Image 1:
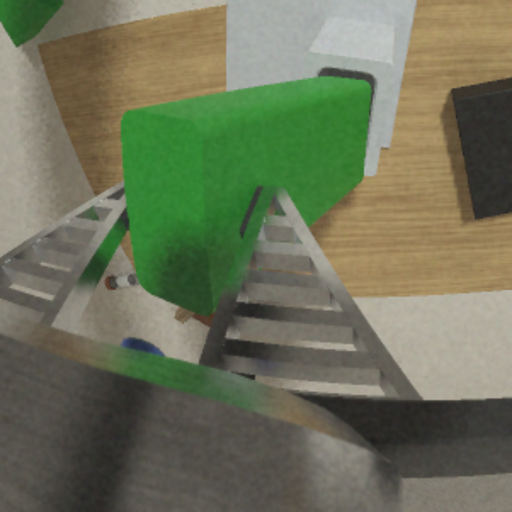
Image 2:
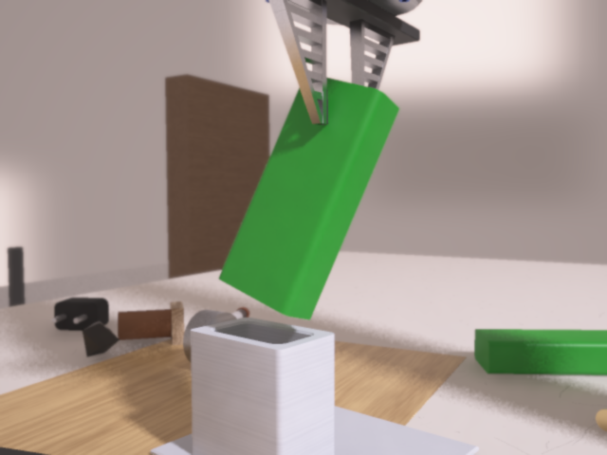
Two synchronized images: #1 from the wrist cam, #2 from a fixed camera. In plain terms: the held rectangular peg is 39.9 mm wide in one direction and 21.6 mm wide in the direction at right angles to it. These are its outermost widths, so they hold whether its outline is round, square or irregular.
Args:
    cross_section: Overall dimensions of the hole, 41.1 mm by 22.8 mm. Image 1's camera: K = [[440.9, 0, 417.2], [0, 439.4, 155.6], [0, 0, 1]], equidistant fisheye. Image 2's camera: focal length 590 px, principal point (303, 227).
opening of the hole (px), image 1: (341, 118)
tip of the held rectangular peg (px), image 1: (340, 130)
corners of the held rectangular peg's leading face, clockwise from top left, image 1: (317, 74), (372, 81), (362, 185), (311, 176)
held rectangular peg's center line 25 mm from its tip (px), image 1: (311, 143)
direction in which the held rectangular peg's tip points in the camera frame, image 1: [0.20, -0.23, 0.95]
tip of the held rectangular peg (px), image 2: (263, 298)
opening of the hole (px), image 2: (261, 331)
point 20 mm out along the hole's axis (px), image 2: (260, 284)
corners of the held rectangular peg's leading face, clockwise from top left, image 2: (214, 277), (245, 284), (313, 320), (285, 316)
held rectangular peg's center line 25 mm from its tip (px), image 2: (287, 243)
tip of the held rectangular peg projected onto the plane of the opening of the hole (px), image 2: (264, 332)
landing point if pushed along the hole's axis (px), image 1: (344, 113)

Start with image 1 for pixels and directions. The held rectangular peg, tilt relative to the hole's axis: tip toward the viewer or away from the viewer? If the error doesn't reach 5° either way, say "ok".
away

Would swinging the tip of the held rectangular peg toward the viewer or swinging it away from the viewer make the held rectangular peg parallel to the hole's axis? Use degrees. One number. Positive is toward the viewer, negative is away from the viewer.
+14.5

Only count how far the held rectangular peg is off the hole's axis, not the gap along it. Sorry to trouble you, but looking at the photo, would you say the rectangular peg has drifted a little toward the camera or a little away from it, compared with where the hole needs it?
toward

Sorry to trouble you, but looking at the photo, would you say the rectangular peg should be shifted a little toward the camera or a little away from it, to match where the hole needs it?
away

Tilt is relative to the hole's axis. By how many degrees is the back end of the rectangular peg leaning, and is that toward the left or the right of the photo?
18.5°, toward the left.

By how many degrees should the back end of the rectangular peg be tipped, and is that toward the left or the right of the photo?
18.5°, toward the right.

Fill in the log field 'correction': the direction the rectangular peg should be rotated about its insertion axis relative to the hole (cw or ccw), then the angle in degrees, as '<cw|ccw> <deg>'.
cw 5.5

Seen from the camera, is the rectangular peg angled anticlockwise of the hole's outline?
Yes

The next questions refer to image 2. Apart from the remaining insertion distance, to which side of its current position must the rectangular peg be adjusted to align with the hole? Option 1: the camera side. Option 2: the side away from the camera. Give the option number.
2
